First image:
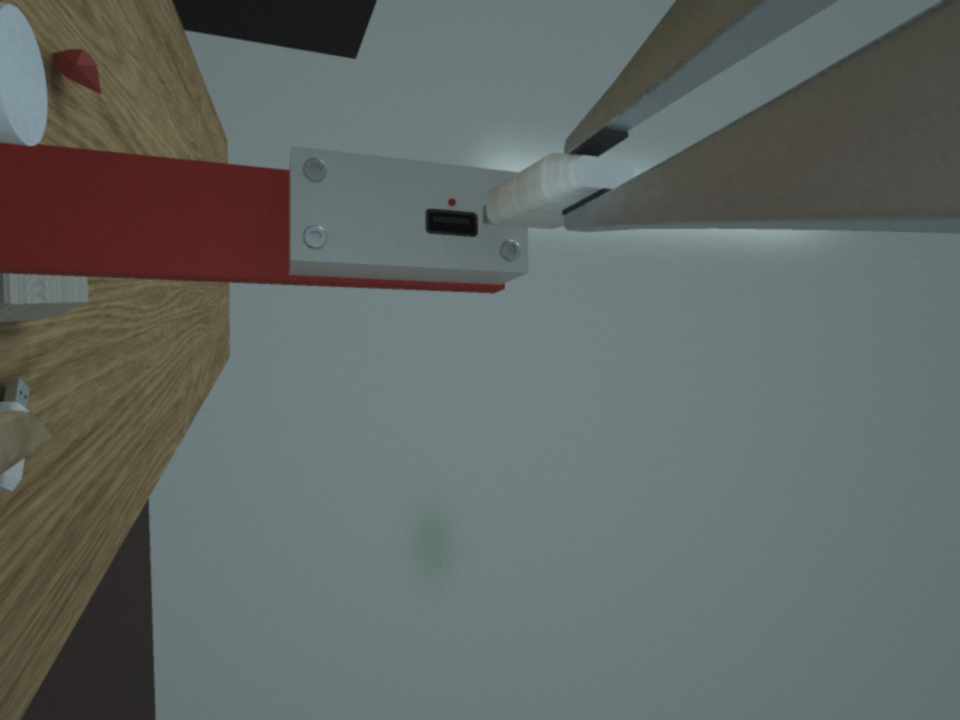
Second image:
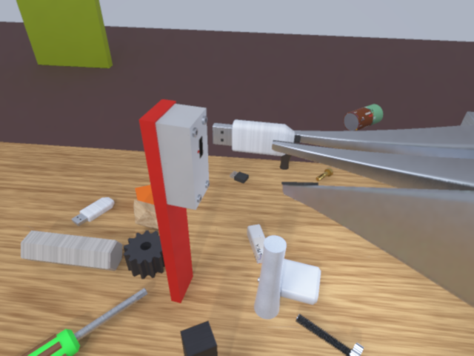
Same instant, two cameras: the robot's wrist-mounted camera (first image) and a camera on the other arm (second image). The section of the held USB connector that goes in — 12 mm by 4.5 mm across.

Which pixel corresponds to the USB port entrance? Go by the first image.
[451, 222]
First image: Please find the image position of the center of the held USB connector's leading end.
[505, 217]
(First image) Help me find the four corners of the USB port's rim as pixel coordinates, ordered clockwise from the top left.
[428, 211], [474, 215], [474, 234], [428, 230]
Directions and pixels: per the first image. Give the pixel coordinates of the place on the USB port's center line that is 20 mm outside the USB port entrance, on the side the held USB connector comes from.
[476, 200]
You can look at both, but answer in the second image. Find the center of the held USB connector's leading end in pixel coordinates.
[213, 133]
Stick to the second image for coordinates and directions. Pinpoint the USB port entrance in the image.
[201, 147]
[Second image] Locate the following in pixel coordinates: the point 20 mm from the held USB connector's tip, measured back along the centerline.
[246, 136]
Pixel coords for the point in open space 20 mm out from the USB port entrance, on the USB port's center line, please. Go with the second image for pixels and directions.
[231, 152]
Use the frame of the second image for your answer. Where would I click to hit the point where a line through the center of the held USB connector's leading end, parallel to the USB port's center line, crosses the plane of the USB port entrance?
[200, 131]
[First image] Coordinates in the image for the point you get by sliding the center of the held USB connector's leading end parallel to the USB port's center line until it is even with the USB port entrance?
[493, 225]
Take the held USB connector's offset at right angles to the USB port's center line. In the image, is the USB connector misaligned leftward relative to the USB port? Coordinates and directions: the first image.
No
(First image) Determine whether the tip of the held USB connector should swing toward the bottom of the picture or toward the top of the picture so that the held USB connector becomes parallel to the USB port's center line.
down
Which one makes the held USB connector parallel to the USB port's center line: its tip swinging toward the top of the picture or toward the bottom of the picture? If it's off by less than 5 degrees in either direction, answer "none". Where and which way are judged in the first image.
down
